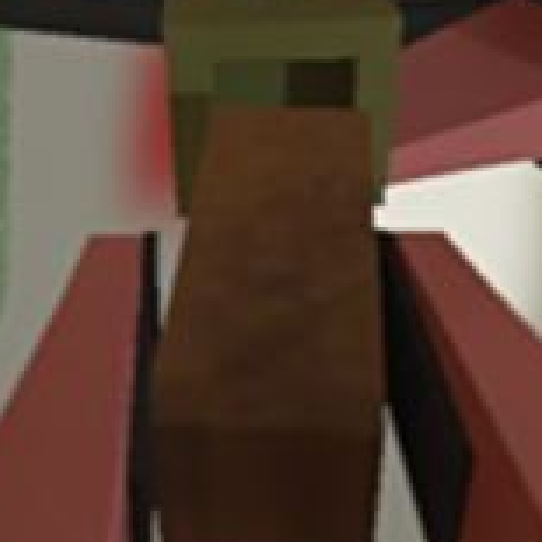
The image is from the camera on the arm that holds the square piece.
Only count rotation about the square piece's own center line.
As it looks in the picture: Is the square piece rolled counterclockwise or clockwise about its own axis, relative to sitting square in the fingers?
counterclockwise
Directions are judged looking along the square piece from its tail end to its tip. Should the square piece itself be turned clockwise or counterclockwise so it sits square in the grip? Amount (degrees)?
clockwise, 3°
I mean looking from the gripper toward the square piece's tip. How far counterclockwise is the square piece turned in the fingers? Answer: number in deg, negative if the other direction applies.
3
